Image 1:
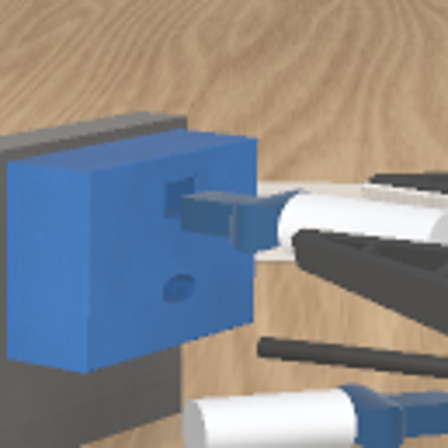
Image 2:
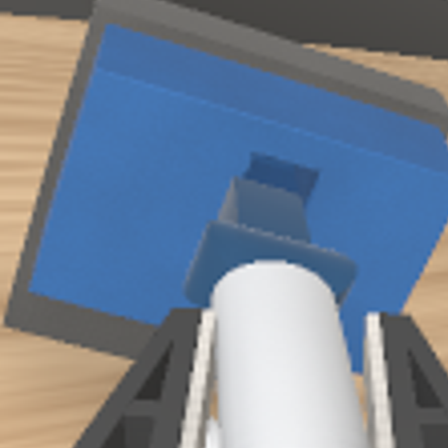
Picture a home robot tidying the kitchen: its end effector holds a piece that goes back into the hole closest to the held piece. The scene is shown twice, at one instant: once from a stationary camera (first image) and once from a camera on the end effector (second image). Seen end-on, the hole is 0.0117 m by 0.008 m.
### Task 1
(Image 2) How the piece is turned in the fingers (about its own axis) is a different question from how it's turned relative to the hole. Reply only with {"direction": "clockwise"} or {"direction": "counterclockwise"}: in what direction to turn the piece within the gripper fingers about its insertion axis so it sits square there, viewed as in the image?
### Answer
{"direction": "counterclockwise"}
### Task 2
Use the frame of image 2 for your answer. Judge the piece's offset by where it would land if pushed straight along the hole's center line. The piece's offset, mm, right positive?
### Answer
-4.0 mm
